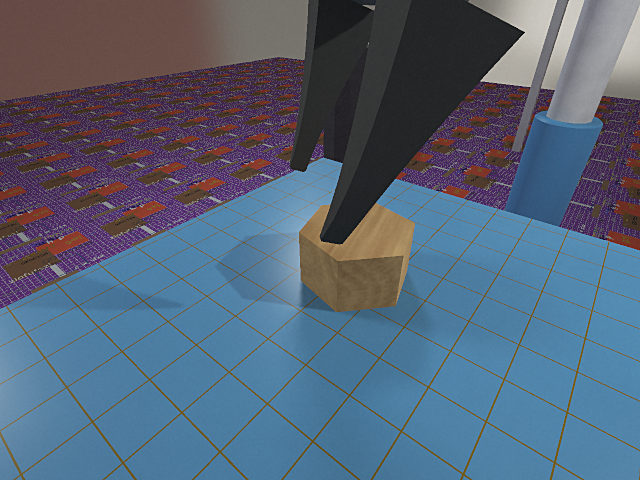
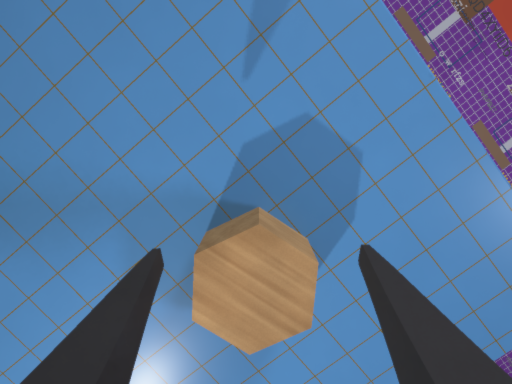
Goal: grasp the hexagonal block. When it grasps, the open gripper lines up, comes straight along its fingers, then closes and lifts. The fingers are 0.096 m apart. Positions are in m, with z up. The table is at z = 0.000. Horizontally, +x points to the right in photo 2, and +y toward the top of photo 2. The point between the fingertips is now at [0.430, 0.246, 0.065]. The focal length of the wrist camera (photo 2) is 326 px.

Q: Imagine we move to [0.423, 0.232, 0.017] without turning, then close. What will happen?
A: It's held firmly, and lifts cleanly.

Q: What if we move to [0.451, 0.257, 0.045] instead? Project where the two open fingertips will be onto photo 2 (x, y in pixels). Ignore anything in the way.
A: [211, 223] and [389, 220]

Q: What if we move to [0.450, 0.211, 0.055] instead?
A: [208, 310] and [387, 307]

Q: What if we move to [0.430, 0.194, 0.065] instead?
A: [167, 351] and [353, 348]

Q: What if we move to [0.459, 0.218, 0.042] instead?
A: [227, 287] and [394, 284]

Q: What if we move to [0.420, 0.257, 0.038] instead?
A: [157, 219] and [327, 215]

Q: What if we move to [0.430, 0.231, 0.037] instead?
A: [177, 263] and [343, 260]
